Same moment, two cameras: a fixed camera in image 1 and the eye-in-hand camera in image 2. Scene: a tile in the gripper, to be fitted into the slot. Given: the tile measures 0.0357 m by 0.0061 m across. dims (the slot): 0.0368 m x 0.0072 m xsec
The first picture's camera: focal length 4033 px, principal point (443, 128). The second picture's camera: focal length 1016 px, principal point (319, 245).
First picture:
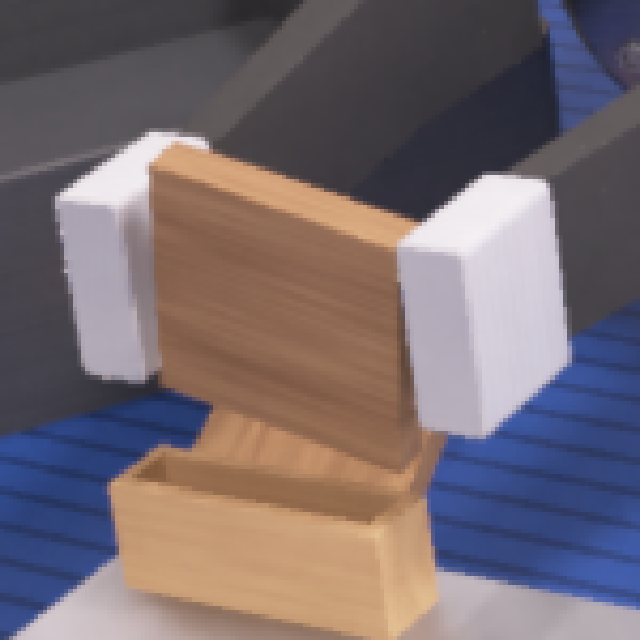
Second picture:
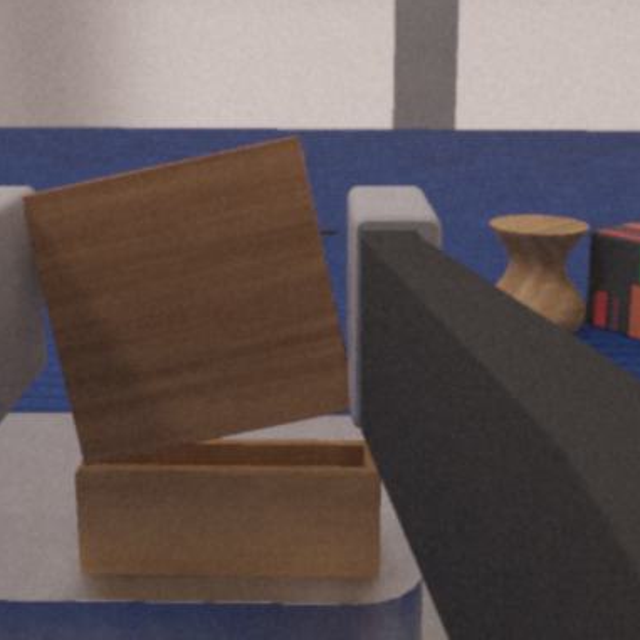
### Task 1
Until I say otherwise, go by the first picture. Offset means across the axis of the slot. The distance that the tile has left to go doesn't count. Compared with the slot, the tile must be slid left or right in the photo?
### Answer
Left
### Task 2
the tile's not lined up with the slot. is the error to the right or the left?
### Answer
to the right
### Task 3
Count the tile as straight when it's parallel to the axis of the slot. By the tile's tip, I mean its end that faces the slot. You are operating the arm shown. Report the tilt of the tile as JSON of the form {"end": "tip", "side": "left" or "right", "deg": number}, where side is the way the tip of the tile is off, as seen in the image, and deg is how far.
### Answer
{"end": "tip", "side": "left", "deg": 5}
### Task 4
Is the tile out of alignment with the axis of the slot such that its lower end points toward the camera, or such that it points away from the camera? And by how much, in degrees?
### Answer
Away, 14°
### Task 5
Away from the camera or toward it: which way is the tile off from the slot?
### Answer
away
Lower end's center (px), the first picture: (291, 417)
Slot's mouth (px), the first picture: (264, 487)
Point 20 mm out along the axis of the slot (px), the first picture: (242, 345)
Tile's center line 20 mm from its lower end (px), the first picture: (287, 293)
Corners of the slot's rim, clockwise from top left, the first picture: (130, 477), (163, 452), (401, 497), (370, 524)
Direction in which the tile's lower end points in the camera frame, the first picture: [0.01, 0.81, 0.58]
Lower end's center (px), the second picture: (222, 432)
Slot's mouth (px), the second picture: (231, 454)
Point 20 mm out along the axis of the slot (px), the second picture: (229, 315)
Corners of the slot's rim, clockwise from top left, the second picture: (105, 442), (364, 444), (365, 466), (93, 464)
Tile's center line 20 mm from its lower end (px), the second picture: (188, 282)
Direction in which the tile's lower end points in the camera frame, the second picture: [0.21, 0.97, 0.07]
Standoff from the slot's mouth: 6.4 mm
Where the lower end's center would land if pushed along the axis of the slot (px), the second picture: (223, 477)
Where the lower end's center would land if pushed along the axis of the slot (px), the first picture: (298, 462)
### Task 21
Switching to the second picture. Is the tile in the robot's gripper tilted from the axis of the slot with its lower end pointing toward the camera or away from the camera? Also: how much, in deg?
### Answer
Toward, 9°
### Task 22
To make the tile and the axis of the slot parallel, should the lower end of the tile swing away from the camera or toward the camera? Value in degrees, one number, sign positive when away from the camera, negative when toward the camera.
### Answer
9
